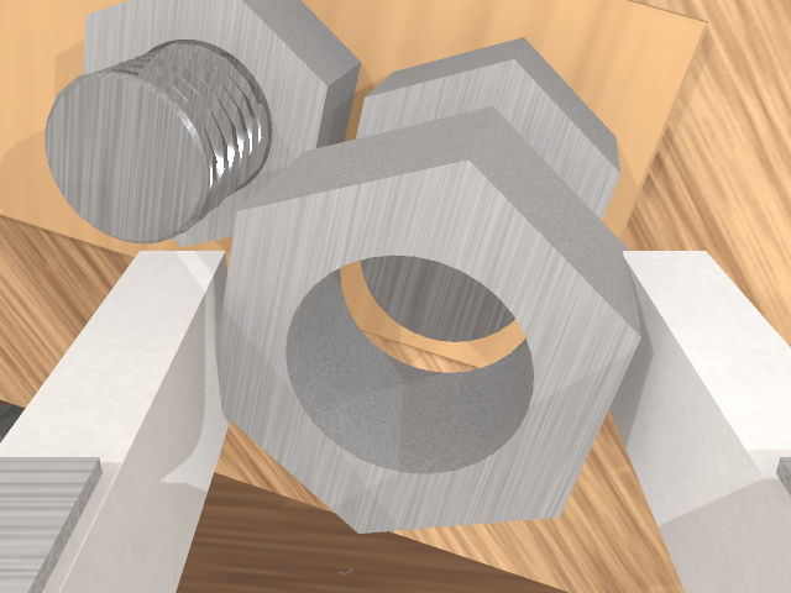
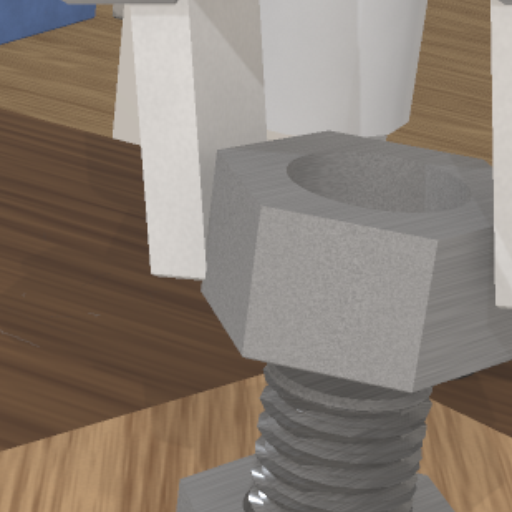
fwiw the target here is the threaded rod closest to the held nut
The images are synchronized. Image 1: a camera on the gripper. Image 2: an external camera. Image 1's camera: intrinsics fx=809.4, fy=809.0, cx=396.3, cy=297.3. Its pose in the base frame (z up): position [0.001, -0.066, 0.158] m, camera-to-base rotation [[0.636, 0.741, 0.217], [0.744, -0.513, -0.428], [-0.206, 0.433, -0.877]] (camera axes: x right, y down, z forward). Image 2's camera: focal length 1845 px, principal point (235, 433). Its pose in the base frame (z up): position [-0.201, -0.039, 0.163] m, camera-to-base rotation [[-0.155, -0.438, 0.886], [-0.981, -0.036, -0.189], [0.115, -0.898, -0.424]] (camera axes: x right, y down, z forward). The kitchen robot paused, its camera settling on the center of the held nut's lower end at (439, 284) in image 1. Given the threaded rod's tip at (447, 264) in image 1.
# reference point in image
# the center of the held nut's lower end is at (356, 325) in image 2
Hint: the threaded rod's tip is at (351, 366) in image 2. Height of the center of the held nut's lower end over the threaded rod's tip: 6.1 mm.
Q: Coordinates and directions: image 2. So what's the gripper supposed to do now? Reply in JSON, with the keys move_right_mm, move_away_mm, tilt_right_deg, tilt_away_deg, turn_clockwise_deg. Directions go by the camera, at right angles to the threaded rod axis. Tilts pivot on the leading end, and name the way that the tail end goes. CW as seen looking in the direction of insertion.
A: {"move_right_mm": 0.1, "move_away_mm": 0.1, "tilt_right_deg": 0, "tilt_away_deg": 0, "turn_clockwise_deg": 0}
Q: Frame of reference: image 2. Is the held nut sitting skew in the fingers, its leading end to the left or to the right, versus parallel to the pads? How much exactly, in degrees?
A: 12° left
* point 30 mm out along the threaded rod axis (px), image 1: (398, 391)
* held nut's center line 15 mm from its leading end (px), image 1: (416, 344)
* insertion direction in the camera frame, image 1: [0.21, -0.43, 0.88]
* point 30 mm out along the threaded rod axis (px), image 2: (383, 155)
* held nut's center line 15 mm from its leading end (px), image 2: (373, 220)
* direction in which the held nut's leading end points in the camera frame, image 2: [-0.11, 0.90, 0.42]
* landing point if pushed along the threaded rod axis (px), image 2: (350, 366)
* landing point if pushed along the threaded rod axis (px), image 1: (447, 263)
